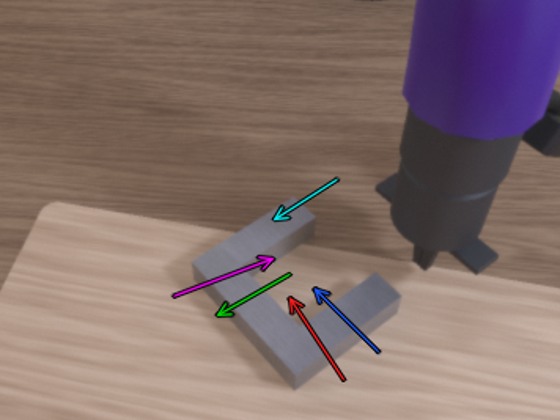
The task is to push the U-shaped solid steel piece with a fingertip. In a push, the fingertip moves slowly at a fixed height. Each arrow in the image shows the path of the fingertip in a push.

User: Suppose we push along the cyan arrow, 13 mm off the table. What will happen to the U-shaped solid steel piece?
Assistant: It slides, and turns counterclockwise by about 10° (seen from above).
